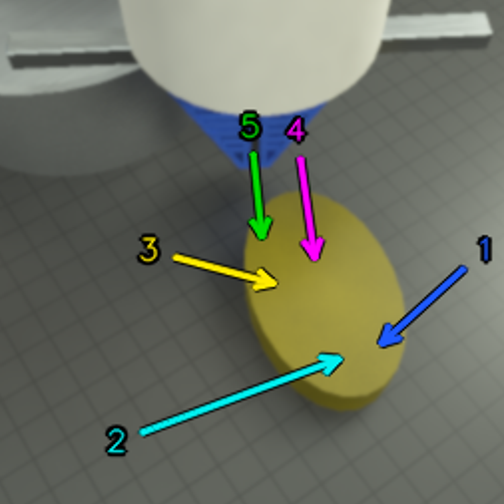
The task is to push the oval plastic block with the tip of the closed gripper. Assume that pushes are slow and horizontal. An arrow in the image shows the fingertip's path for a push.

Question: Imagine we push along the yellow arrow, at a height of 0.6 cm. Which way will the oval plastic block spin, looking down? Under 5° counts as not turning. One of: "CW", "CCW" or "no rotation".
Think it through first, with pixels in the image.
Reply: The push goes from (175, 257) to (273, 283).
In the image, it goes mostly right.
The center of mass is at (321, 296).
The push's line passes through the center of mass.
Pushing right, through the center of mass, slides it with almost no turn.
Answer: no rotation
